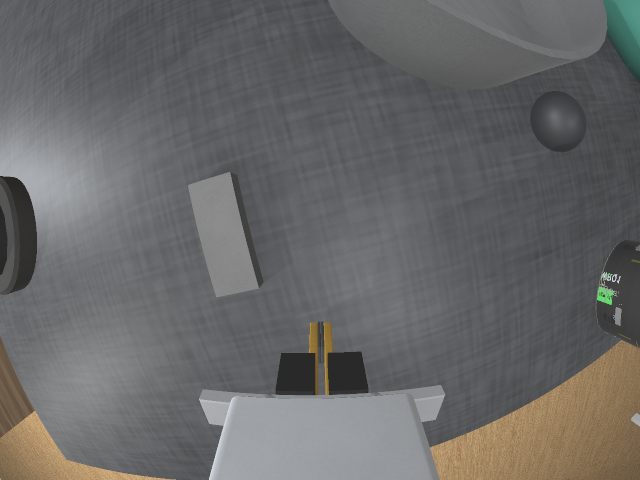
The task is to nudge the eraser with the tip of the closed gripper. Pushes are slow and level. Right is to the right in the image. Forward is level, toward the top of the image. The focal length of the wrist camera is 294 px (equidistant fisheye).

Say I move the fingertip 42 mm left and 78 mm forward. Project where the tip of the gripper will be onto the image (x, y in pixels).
(231, 167)

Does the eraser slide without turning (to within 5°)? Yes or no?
No
